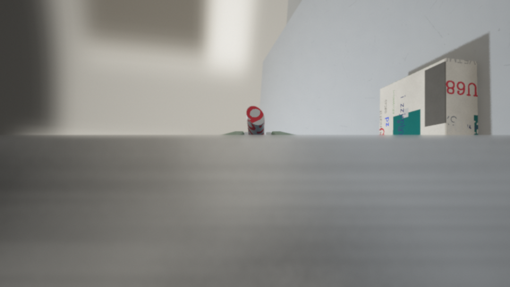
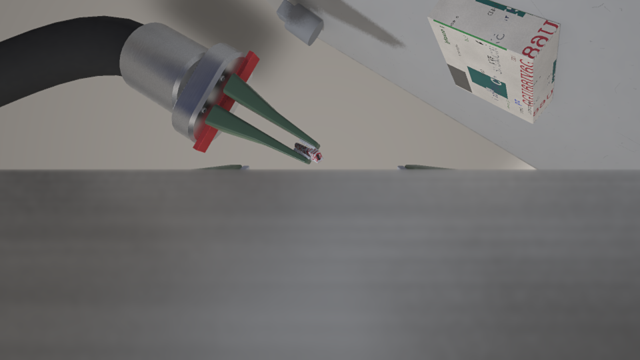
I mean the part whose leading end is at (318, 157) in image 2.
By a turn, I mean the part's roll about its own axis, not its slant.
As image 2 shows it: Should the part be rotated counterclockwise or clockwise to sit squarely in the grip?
counterclockwise
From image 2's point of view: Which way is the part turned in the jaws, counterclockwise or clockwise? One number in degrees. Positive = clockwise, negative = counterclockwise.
27
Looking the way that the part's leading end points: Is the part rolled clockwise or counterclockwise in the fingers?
counterclockwise
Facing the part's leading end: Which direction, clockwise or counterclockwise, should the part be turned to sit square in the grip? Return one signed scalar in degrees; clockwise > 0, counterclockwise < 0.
-27
